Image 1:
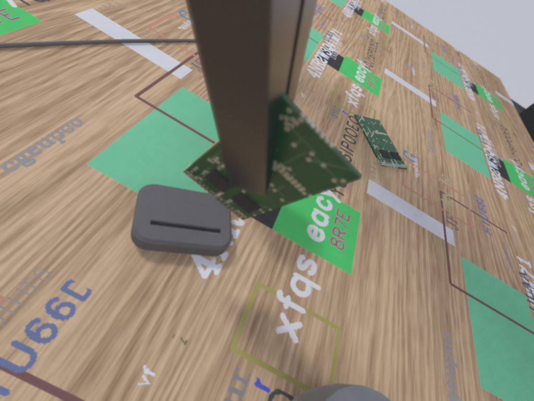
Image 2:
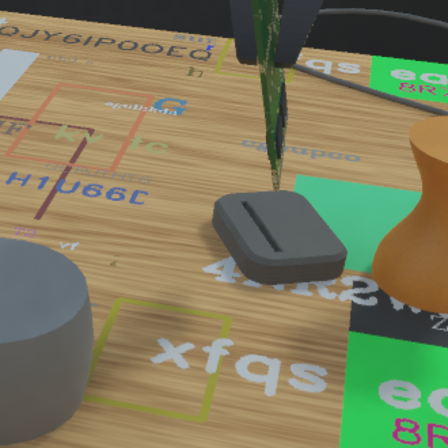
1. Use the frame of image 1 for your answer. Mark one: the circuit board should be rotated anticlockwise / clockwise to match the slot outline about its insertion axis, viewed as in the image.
anticlockwise
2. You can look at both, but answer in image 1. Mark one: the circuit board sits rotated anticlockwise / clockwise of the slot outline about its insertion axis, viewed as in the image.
clockwise
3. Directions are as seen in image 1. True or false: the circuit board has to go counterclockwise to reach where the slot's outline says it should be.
True.
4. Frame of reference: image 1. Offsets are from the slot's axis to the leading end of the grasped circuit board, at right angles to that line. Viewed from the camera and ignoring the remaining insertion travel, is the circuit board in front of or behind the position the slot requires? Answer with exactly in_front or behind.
behind
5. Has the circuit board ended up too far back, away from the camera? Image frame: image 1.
Yes
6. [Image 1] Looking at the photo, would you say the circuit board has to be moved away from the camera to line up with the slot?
No
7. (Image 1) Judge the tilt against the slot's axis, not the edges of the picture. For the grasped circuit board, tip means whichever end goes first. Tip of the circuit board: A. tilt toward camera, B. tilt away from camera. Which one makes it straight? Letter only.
A
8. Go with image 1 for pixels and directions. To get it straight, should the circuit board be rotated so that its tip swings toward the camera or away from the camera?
Toward the camera
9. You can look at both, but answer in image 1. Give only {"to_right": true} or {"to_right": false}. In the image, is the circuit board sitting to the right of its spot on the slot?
{"to_right": true}
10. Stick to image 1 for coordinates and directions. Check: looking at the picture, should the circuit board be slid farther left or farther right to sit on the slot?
Farther left
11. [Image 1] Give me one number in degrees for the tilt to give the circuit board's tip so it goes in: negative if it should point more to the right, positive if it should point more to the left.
-16°
